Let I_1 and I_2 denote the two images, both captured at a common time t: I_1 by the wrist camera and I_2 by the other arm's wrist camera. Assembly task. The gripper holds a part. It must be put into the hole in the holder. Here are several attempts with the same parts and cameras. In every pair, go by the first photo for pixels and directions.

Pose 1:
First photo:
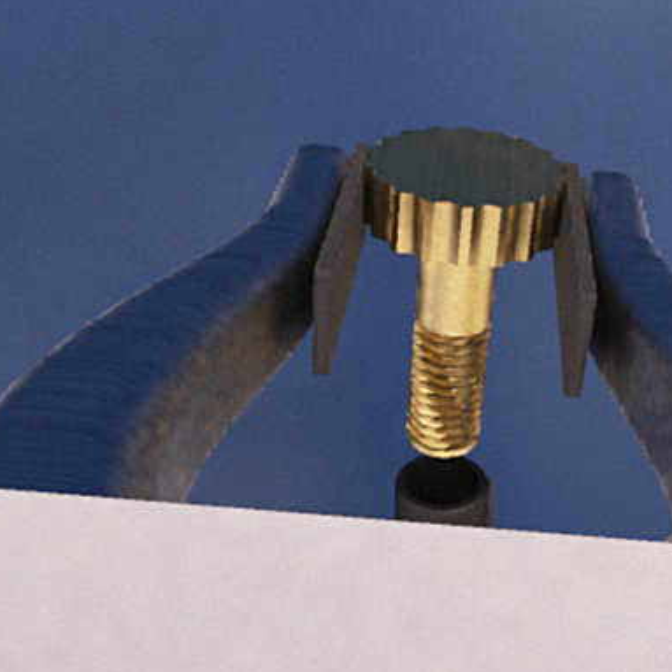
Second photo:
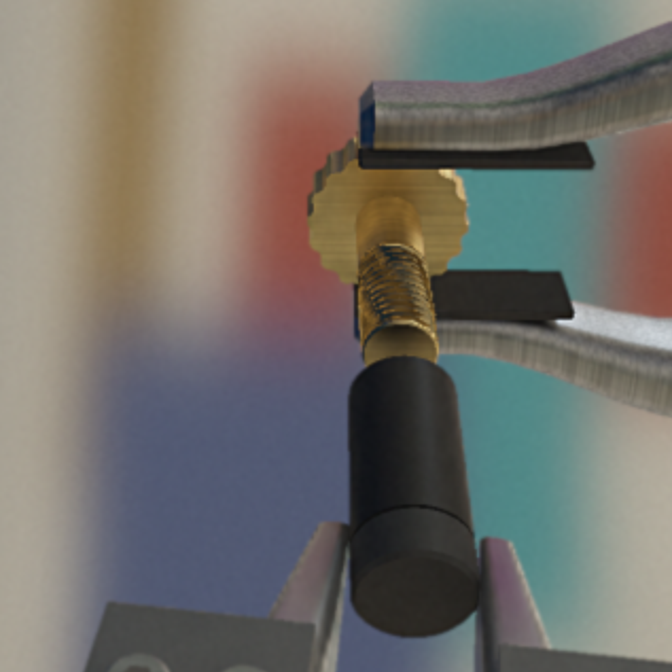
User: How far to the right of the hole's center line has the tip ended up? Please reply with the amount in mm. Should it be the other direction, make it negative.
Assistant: 0.0

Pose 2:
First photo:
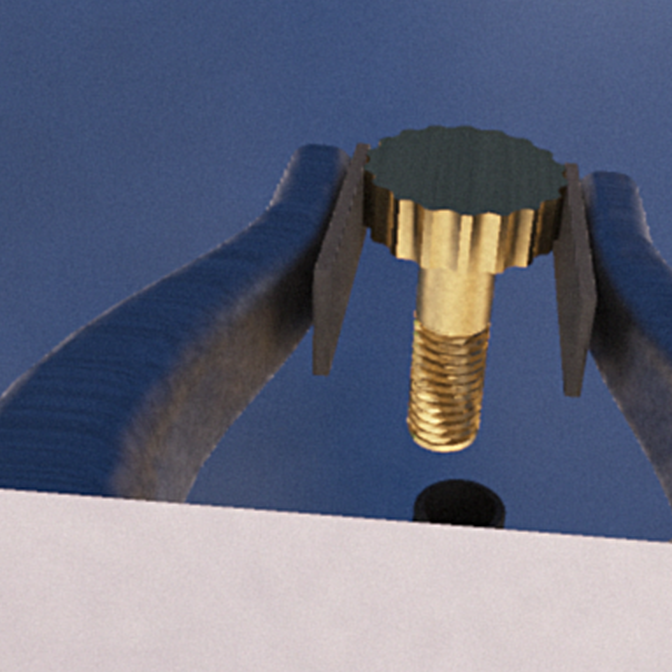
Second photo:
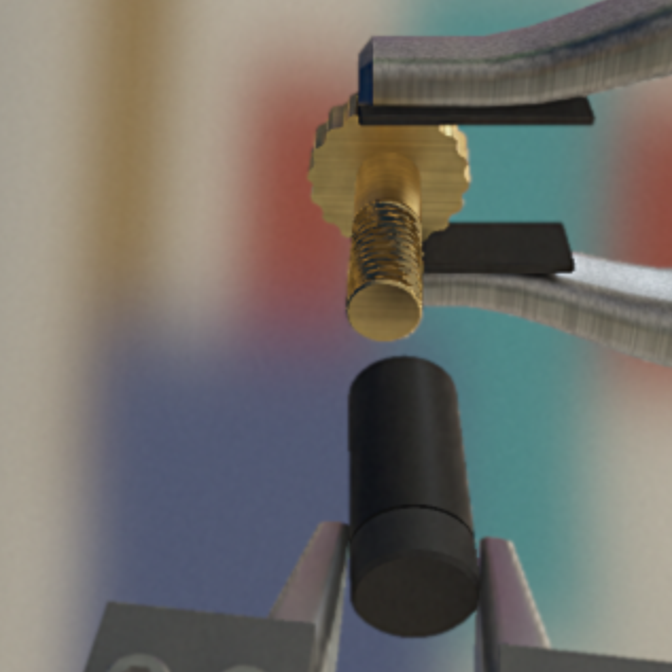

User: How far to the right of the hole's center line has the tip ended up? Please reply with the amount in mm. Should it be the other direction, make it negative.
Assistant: -3.4

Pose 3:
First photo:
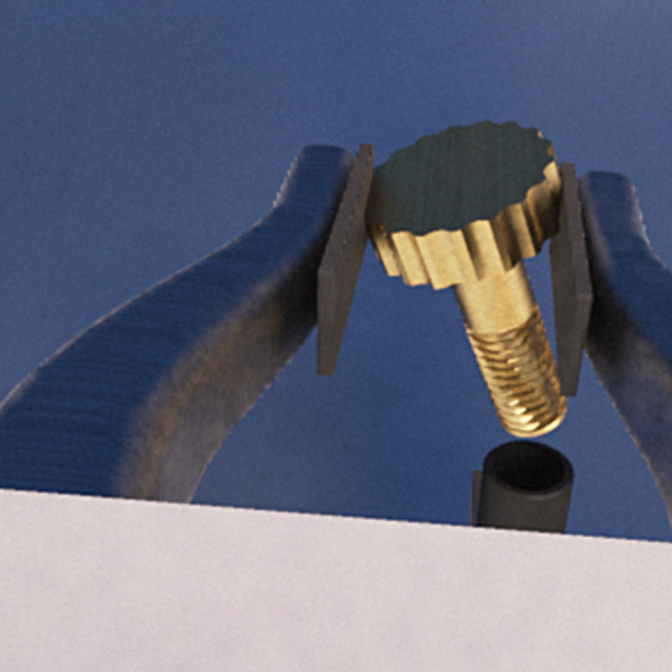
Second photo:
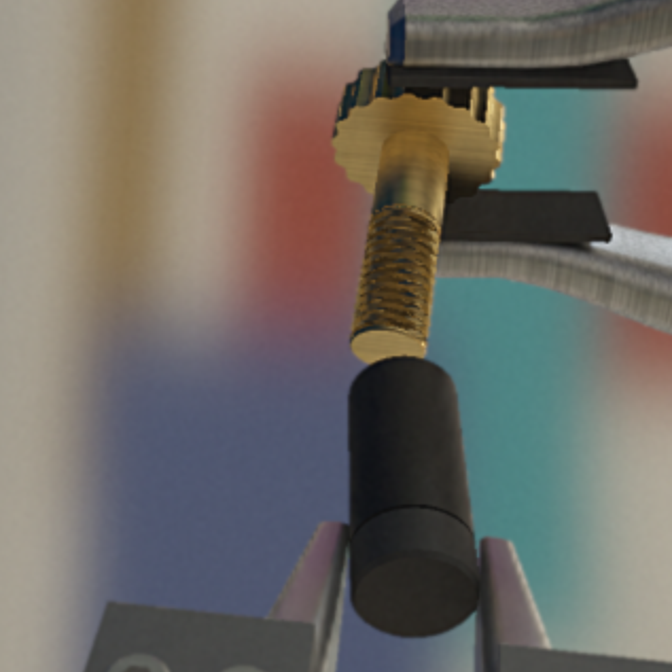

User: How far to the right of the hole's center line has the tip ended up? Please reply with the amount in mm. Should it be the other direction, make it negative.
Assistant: -0.4

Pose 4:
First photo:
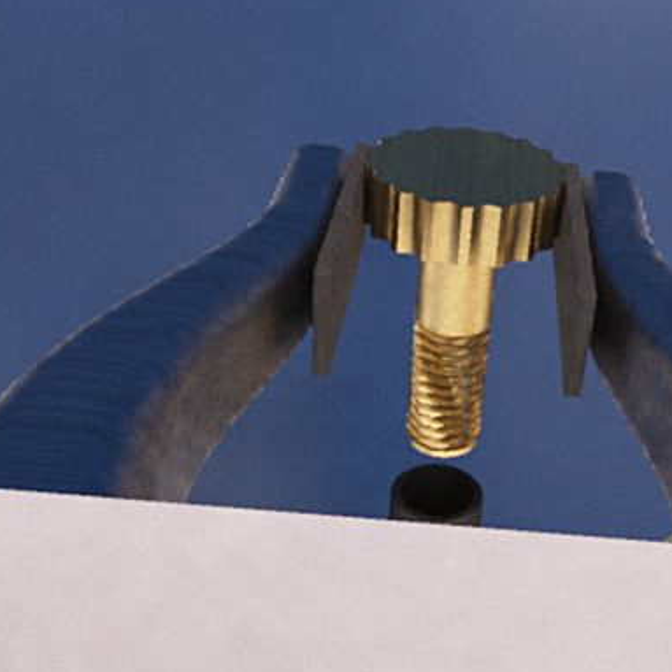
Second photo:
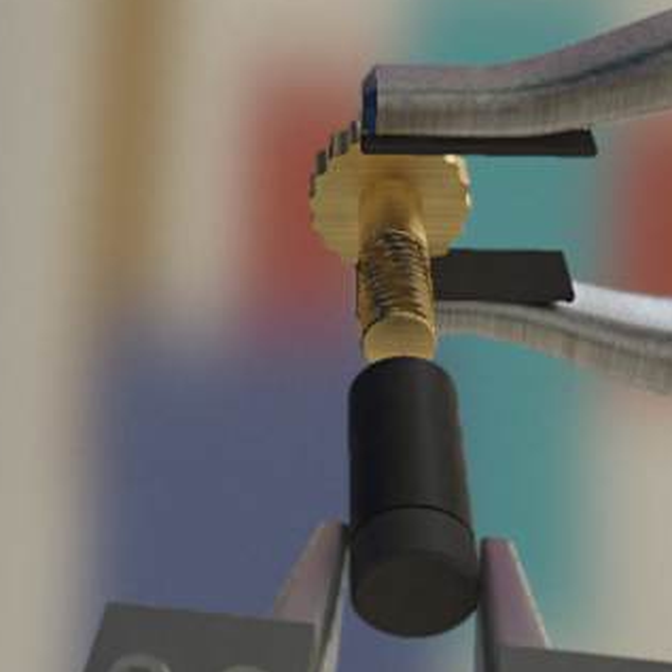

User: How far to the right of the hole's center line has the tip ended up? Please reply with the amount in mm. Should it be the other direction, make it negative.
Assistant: 0.0
